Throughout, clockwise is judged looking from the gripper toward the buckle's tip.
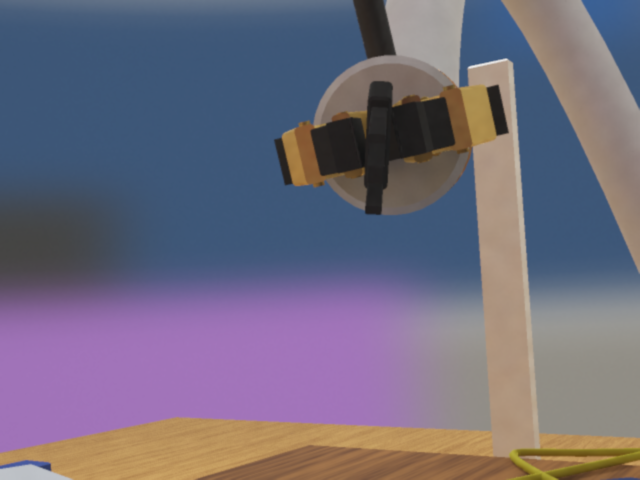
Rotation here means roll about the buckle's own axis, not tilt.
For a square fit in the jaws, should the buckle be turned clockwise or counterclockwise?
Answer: Clockwise
